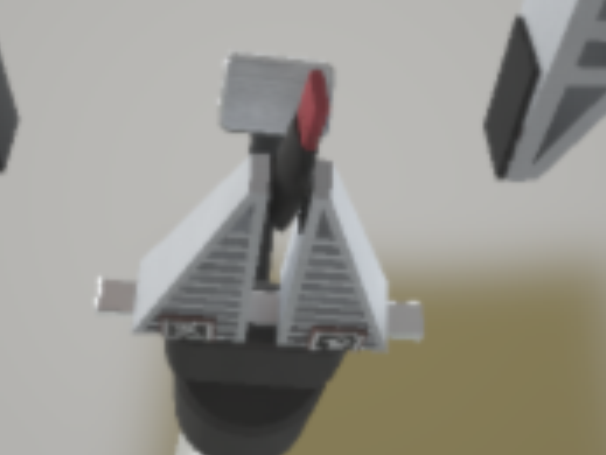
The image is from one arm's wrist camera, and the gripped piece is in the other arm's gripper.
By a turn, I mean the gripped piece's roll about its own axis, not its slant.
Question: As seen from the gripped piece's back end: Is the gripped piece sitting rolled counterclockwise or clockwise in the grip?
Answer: clockwise

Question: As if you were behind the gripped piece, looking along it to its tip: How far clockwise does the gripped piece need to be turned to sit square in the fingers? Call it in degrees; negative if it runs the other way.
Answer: -10

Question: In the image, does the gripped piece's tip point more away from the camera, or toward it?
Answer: toward

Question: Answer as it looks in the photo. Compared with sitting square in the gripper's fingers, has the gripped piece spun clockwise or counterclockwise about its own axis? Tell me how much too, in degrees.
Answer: counterclockwise, 10 degrees

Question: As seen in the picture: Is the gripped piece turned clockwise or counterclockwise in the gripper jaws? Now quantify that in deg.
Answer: counterclockwise, 10 degrees
